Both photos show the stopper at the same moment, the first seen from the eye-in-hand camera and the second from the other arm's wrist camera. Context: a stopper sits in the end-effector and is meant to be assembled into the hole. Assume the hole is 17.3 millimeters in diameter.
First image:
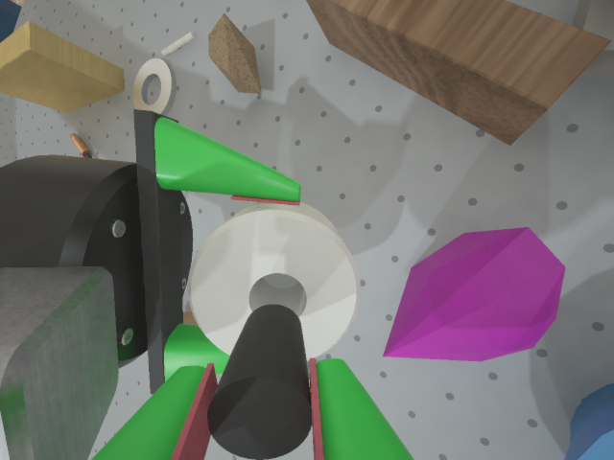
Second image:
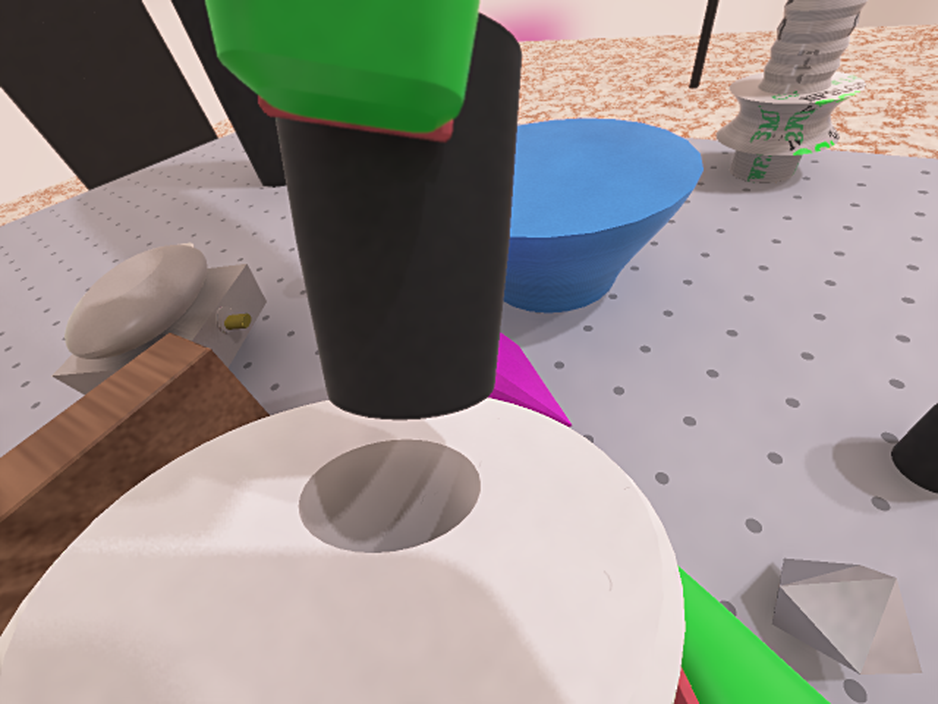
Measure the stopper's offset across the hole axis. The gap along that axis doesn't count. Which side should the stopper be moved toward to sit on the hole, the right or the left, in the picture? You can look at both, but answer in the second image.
left
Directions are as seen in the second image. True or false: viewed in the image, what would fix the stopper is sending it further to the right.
False
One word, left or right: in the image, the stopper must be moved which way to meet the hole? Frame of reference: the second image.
left
